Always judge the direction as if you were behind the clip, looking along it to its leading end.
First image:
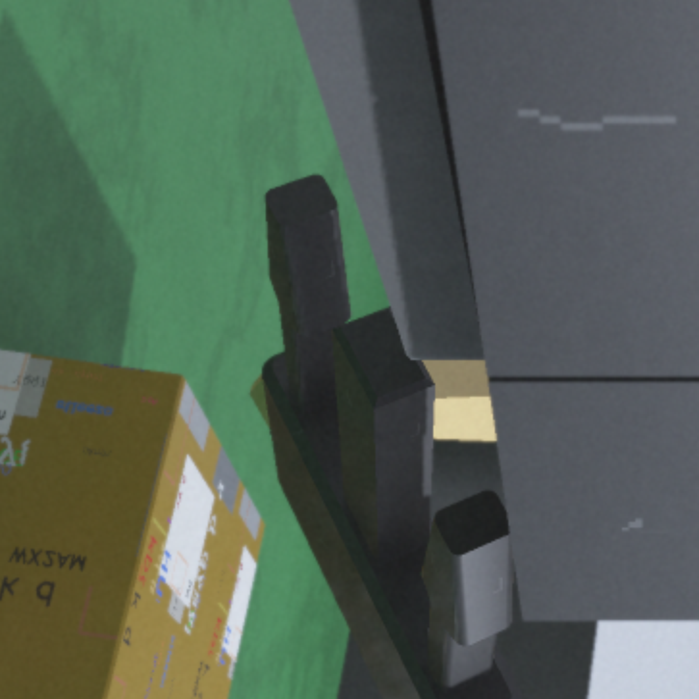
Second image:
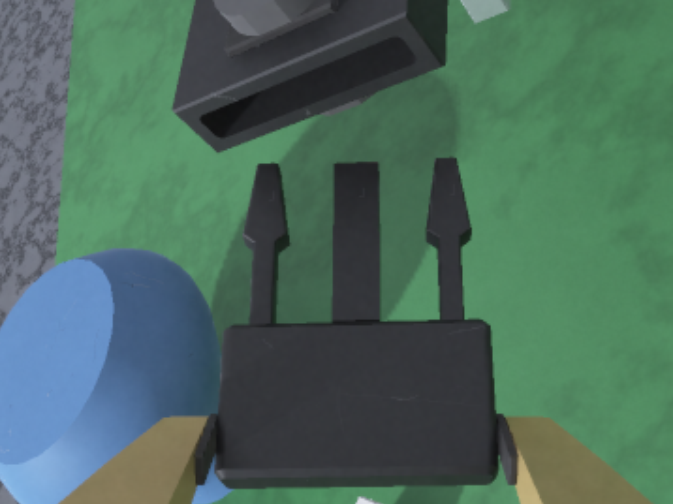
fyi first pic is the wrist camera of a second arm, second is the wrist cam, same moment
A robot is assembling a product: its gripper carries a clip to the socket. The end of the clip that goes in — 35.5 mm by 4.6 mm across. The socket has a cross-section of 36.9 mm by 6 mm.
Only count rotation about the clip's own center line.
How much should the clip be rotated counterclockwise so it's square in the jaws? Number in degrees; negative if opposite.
-3
